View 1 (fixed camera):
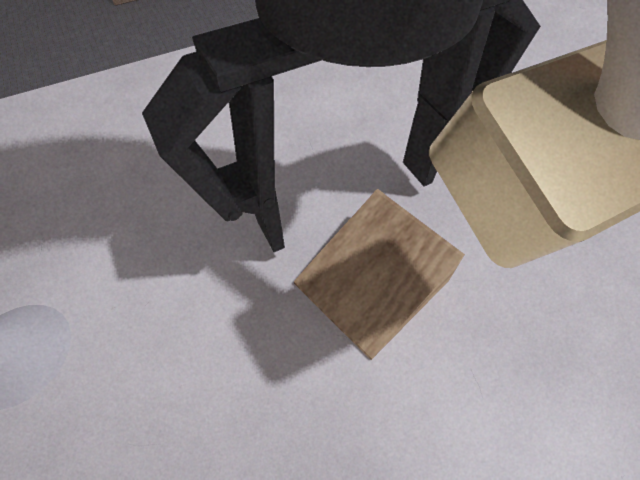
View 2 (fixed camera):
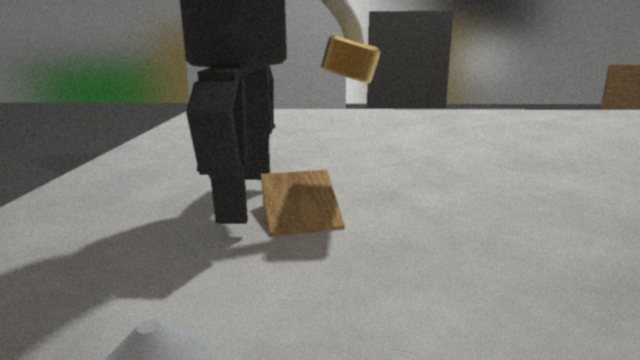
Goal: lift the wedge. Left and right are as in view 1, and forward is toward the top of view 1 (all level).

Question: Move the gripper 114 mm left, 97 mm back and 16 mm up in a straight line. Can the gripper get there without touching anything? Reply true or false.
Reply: false
